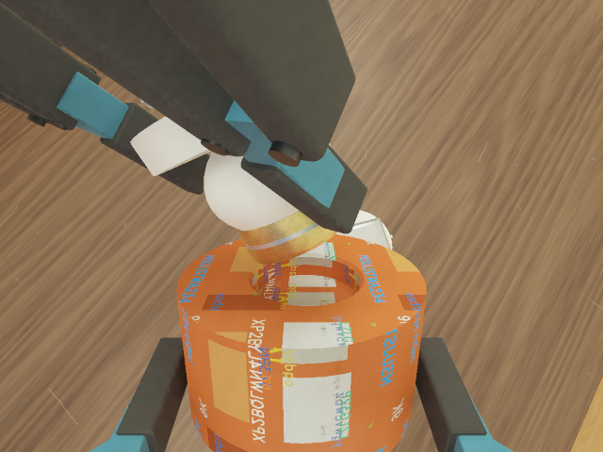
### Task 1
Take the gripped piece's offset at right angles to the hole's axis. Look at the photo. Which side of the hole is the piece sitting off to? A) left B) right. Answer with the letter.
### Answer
A
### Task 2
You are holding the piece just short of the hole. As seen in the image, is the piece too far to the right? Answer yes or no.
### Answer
No
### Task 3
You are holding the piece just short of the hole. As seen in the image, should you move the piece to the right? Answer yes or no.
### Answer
Yes
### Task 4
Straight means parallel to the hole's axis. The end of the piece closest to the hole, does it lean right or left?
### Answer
It leans right.
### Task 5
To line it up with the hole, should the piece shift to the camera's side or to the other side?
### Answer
the camera's side
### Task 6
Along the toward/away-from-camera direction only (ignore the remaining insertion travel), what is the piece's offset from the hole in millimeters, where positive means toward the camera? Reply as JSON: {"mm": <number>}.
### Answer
{"mm": -1.8}
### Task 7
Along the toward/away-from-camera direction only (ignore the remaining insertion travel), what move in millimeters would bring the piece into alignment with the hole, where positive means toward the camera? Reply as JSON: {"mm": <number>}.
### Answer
{"mm": 1.8}
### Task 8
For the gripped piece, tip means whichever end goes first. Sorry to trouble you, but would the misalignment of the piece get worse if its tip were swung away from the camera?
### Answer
No
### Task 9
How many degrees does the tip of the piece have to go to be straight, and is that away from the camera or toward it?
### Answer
3°, away from the camera
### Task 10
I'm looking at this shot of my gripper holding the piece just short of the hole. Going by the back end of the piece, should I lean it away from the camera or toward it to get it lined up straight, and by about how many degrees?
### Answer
Toward the camera, 3°
